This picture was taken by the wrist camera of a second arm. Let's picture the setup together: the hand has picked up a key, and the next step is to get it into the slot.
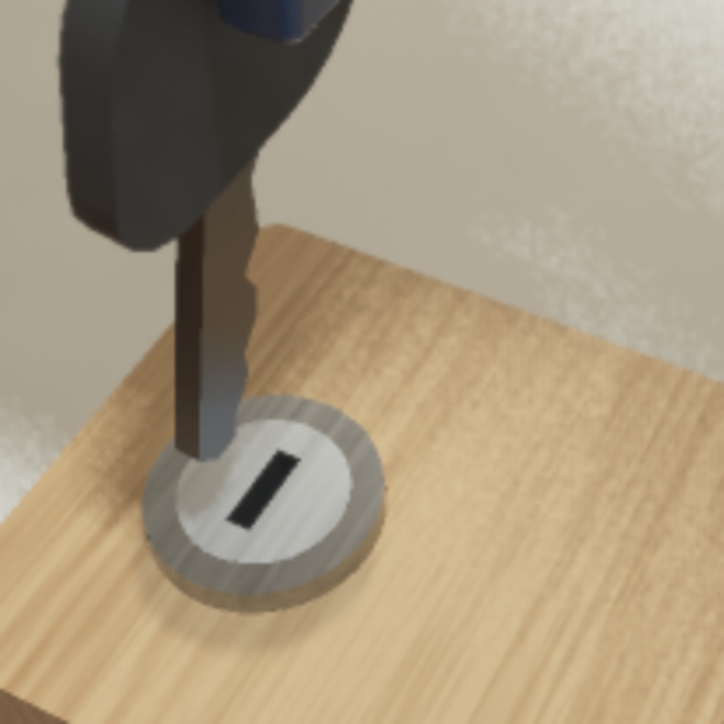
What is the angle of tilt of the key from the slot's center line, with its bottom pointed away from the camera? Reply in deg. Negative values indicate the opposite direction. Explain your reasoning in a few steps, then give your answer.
If it were straight, the key would be seen about 39° from end-on
It's seen about 33° from end-on
Its rear end leans 39 - 33 = 6° closer to the camera, so its bottom points farther from the camera
Answer: +6
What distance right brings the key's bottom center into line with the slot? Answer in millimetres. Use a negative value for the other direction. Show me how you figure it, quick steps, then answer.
Bottom at (215, 441), slot at (264, 489)
Gap along the axis ≈ 10.2 mm
Pushed straight in, it lands at (232, 528)
Its miss has a component of 37.9 px left
Scale that way ≈ 13.87 px/mm
Offset = 37.9 / 13.87 = 2.7 mm
Answer: +2.7
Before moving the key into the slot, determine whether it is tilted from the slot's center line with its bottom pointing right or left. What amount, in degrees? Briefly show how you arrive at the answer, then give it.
Bottom at (215, 441)
30 mm back along its center line: (225, 152)
If it were straight, that would be at (148, 118)
The difference has a component of 68.7 px right
At about 17.81 px/mm, that's 68.7 / 17.81 = 3.9 mm
Its rear end leans asin(3.9 / 30) = 7° that way, so its bottom points left
Answer: 7 degrees left
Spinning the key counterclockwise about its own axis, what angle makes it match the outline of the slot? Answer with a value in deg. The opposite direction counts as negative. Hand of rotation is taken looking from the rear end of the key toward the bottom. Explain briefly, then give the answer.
Across its bottom, its midline runs from (203, 435) to (226, 448)
Matched to the slot, that would run from (203, 435) to (226, 448)
So it's rolled about 0°
Answer: 0
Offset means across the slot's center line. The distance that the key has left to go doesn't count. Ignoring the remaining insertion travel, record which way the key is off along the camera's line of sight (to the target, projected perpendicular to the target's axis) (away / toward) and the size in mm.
Toward, 2.8 mm
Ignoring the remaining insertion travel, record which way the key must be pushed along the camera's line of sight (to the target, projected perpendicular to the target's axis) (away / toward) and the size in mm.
Away, 2.8 mm
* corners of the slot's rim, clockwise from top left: (277, 449), (301, 459), (249, 531), (225, 520)
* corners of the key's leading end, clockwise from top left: (212, 424), (235, 437), (218, 459), (194, 446)
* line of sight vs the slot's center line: 37 degrees
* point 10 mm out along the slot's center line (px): (248, 403)
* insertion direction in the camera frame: [0.00, 0.75, 0.66]
